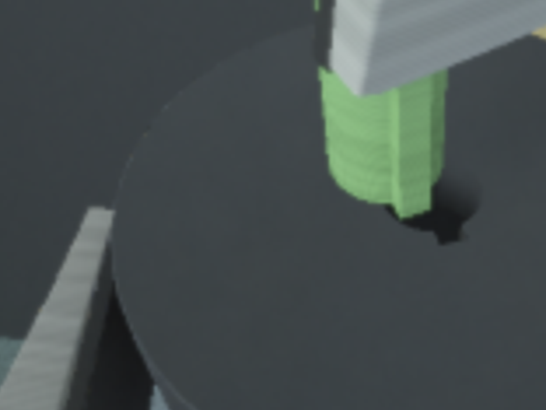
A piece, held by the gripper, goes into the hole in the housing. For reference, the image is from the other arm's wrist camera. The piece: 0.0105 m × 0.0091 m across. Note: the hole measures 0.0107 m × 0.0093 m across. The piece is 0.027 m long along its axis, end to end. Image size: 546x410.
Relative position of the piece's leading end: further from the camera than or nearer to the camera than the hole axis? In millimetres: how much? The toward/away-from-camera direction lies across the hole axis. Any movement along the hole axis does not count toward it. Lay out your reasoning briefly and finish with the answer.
Leading end at (385, 157), hole at (431, 191)
Gap along the axis ≈ 10.4 mm
Pushed straight in, it lands at (387, 231)
Its miss has a component of 41.7 px nearer to the camera
Scale that way ≈ 8.78 px/mm
Offset = 41.7 / 8.78 = 4.7 mm
=> 4.7 mm nearer
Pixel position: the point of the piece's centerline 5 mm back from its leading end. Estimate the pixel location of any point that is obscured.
(384, 117)
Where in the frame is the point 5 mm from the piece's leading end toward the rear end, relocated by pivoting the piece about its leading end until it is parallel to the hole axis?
(385, 116)
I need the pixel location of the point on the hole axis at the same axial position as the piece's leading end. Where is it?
(433, 115)
